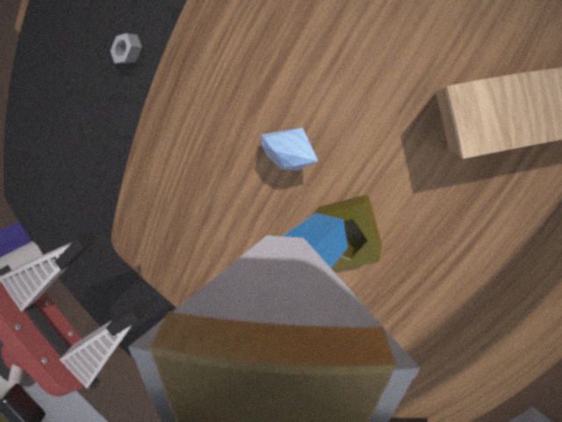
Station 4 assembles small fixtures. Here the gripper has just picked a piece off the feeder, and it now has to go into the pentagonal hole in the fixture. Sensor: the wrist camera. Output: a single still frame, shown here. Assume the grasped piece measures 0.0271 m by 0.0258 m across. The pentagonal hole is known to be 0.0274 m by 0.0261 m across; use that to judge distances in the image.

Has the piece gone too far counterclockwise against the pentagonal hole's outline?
No
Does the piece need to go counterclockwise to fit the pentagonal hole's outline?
Yes
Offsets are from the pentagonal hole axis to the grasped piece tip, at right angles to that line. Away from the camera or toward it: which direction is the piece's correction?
Away from the camera.
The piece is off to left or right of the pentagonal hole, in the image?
Left
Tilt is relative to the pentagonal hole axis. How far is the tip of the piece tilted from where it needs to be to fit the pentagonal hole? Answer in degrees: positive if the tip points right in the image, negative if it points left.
+8°
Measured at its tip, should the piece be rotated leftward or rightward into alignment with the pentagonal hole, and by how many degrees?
Leftward, 8°
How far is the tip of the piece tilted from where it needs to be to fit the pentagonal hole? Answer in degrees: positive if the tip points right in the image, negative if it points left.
+8°
